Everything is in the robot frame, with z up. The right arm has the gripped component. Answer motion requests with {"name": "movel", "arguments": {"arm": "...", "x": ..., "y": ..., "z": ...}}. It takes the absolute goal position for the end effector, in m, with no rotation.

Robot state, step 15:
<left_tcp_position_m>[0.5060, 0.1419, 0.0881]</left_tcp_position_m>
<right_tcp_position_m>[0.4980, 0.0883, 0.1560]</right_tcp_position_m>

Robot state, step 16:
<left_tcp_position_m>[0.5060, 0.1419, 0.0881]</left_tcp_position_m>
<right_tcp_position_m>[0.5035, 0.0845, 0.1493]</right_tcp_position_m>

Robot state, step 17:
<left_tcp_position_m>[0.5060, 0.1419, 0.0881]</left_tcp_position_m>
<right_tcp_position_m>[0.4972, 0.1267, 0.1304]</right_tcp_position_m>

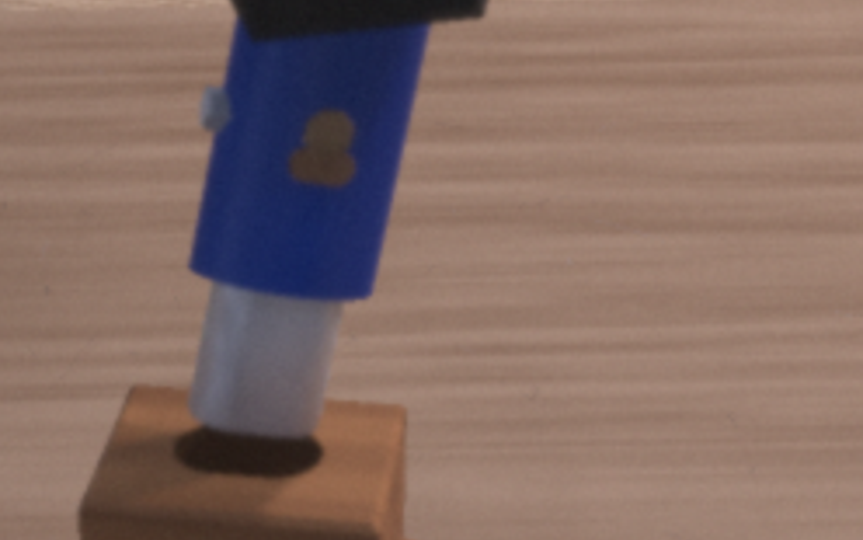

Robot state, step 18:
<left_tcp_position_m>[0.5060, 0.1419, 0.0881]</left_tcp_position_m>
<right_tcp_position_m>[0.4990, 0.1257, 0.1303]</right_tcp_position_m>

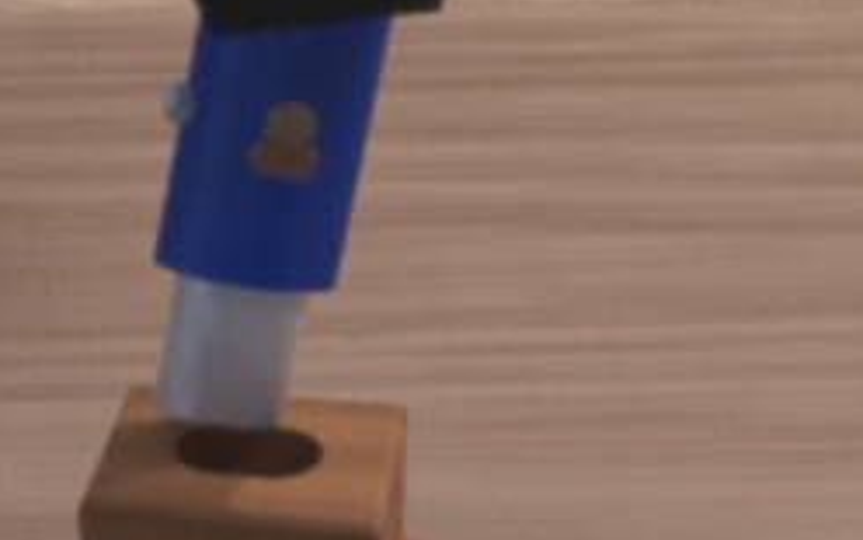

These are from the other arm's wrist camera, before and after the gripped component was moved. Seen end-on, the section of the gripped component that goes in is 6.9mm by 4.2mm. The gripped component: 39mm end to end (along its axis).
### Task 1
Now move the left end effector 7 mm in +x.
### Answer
{"name": "movel", "arguments": {"arm": "left", "x": 0.5130, "y": 0.1419, "z": 0.0881}}
